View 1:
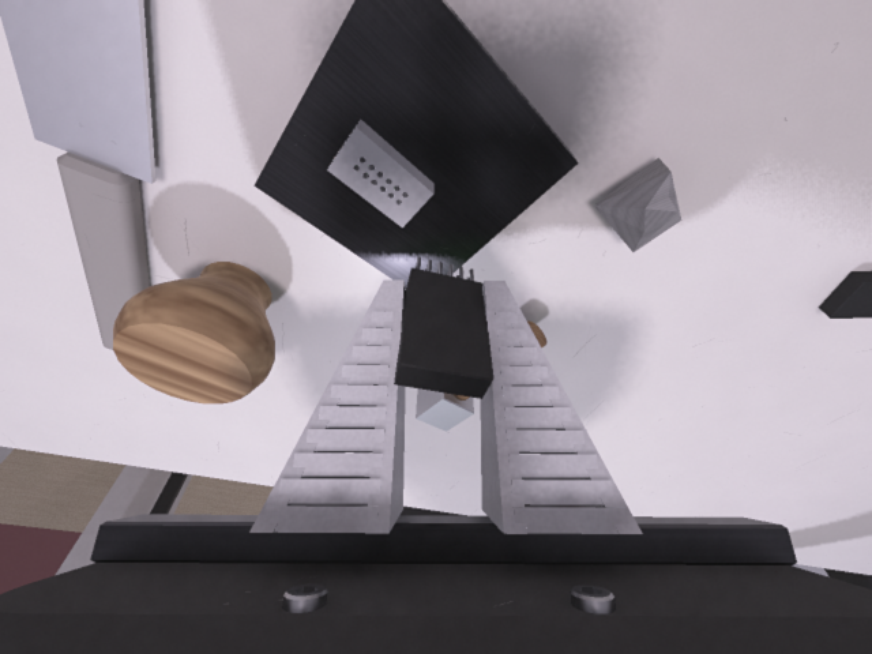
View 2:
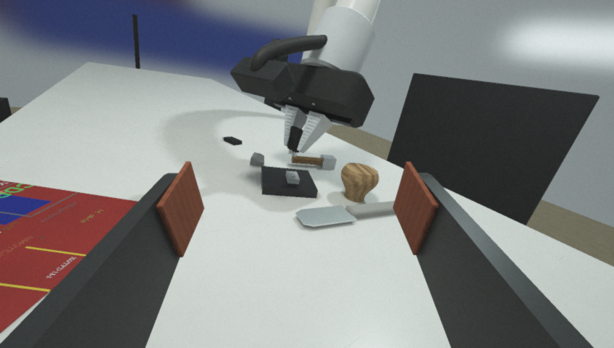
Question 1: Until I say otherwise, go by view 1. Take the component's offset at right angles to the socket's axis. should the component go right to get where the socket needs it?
no
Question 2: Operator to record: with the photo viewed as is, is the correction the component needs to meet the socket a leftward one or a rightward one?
Leftward
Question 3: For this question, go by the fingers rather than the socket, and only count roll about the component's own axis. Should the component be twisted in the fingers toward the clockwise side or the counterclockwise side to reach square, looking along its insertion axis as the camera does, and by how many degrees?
the counterclockwise side, 13.5 degrees
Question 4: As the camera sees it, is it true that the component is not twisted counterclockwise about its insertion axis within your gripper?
Yes
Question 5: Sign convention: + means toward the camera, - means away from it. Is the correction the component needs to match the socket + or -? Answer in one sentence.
The correction is +.
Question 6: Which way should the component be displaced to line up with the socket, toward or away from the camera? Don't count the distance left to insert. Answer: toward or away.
toward
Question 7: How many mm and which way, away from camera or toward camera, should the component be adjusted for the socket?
10.7 mm toward the camera.
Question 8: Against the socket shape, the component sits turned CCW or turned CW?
CCW
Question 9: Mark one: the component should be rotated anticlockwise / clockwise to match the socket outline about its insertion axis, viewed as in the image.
clockwise
